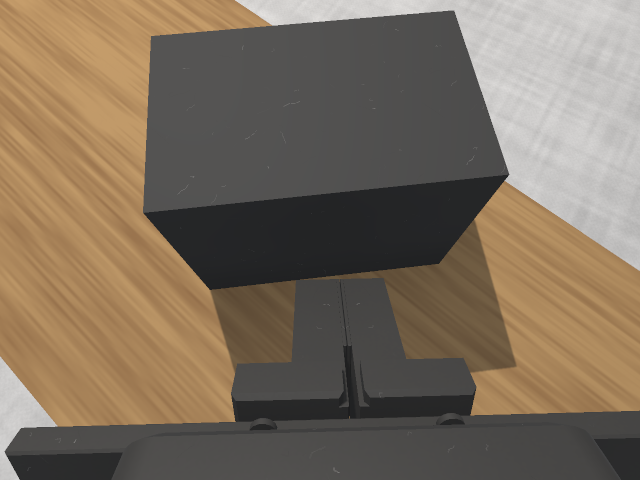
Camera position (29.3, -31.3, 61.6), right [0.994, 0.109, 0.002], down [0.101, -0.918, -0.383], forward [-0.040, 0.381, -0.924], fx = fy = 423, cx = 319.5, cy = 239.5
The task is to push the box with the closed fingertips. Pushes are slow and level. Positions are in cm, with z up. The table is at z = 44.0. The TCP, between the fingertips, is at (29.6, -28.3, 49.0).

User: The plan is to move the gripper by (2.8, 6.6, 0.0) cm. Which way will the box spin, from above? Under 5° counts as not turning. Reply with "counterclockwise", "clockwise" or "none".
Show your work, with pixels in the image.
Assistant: The push goes from (339, 311) to (433, 138).
In the image, it goes mostly up.
The center of mass is at (316, 167). Projected to the push's height, it's at (316, 148).
The push's line passes right of the center of mass.
Pushing up, right of the center of mass, turns it counterclockwise.
Answer: counterclockwise
